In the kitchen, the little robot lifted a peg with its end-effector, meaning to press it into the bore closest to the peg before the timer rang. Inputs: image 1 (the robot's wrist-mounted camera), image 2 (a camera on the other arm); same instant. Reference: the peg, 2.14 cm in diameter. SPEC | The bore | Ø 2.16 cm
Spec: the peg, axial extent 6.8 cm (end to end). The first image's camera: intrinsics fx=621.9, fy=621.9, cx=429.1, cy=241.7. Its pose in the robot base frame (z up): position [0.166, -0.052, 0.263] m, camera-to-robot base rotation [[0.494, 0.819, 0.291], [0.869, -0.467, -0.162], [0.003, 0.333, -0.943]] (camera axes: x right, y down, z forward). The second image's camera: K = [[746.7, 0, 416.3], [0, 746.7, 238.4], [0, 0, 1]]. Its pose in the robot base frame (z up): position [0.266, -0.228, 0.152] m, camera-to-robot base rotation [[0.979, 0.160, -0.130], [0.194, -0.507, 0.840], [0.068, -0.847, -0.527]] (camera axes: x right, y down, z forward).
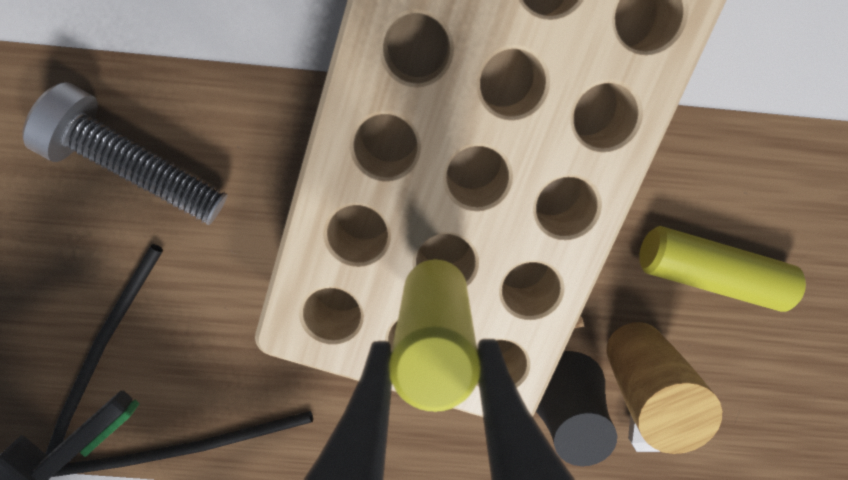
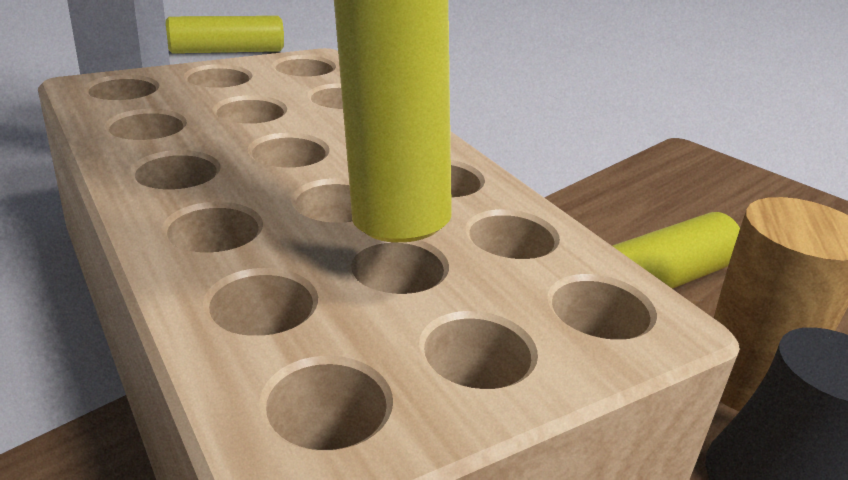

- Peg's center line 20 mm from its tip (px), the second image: (397, 136)
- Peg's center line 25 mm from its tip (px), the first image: (435, 312)
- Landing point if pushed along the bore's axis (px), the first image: (434, 273)
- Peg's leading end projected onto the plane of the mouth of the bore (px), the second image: (398, 276)
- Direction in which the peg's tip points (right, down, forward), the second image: [0.03, 0.88, 0.47]

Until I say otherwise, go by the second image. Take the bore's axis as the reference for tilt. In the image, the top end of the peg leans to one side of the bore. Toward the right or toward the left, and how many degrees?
Toward the left, 6°

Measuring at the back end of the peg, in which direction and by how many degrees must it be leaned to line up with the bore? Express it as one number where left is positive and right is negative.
-6°
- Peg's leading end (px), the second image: (402, 223)
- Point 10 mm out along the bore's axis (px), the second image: (400, 226)
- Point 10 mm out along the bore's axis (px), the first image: (446, 274)

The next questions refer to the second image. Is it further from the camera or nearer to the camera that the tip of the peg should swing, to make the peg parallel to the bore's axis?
Further
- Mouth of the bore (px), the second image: (397, 263)
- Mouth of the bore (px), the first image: (445, 263)

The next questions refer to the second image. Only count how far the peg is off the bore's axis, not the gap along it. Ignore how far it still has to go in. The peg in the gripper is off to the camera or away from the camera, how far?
To the camera, 5.4 mm.
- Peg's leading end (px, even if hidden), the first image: (435, 288)
